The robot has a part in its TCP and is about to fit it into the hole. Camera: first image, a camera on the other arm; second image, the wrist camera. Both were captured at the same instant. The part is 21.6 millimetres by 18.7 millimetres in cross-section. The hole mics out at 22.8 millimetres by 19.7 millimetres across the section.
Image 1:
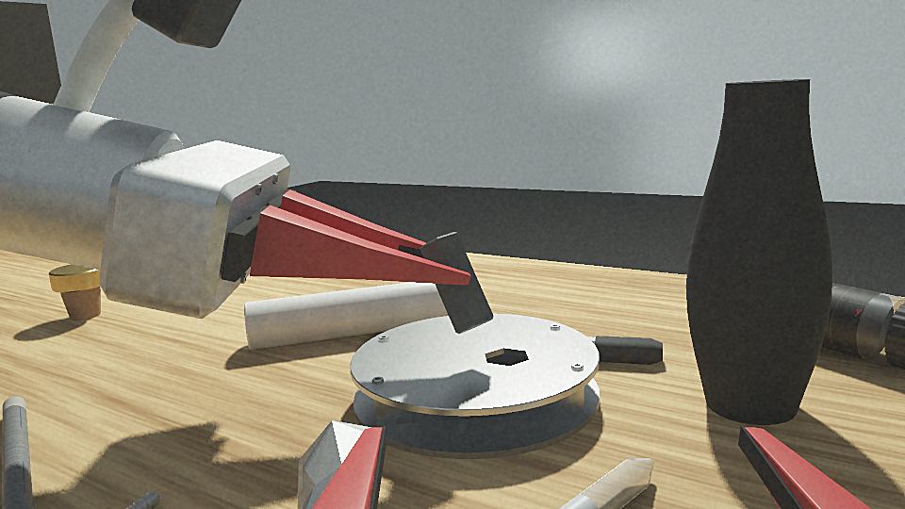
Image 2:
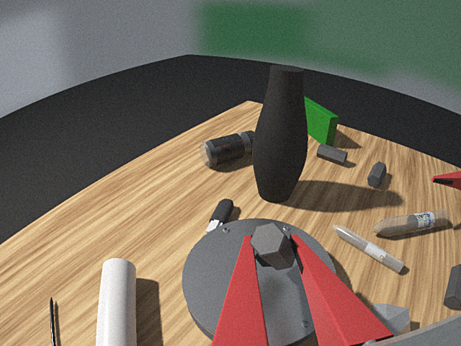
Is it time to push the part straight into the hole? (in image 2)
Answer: Not yet. Tilt the part's tail end 15.6° to the right and 26.5° further from the camera, pivoting on its leading end. Move the part 10 mm to the left and 12 mm further from the camera. Then slide it straight in.
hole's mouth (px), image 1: (506, 356)
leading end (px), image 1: (475, 326)
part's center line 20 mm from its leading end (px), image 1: (458, 286)
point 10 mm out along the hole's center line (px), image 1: (505, 336)
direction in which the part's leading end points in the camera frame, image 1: [0.39, 0.90, -0.16]
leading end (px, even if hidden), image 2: (282, 256)
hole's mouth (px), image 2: (268, 256)
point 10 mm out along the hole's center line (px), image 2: (269, 248)
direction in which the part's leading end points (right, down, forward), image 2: [0.38, 0.52, 0.77]
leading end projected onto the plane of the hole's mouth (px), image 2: (278, 271)
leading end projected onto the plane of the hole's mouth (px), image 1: (477, 364)
